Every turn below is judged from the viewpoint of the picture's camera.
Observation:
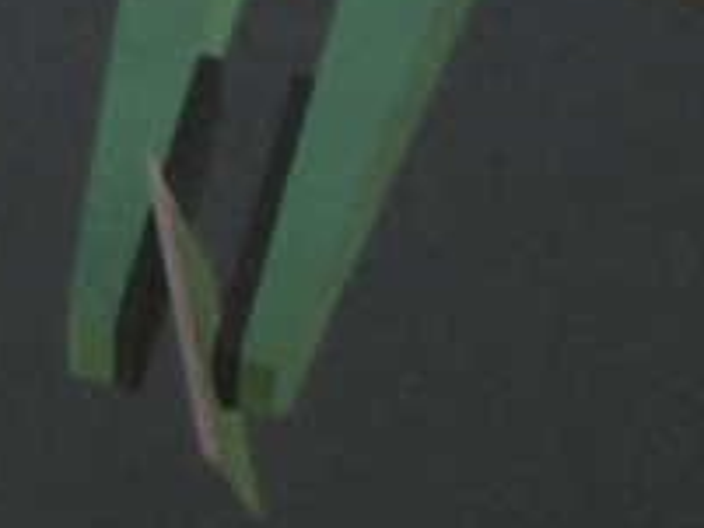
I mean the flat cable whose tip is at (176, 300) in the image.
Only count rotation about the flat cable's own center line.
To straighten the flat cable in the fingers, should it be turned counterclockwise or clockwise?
Clockwise

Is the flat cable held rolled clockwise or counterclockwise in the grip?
Counterclockwise

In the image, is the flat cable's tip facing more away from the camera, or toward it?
Toward
